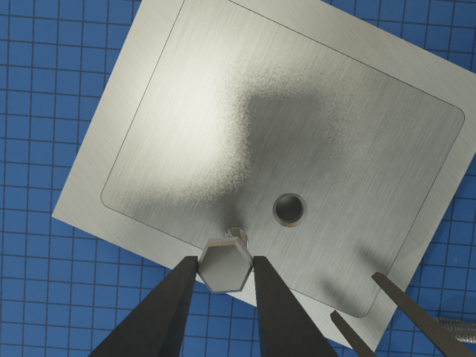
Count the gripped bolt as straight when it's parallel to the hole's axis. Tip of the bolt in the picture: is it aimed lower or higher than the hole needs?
lower
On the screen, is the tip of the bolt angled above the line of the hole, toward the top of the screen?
No
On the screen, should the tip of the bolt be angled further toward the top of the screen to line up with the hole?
Yes
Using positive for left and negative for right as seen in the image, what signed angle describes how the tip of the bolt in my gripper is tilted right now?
-4.1°
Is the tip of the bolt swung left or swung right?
It's swung right.
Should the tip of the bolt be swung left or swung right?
It should be swung left.
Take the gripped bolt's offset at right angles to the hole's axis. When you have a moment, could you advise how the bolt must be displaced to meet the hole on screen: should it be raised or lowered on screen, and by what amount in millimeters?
Raised, 10.3 mm
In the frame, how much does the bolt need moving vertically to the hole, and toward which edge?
10.3 mm, toward the top edge
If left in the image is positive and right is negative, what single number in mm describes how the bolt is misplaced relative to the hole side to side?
+21.4 mm
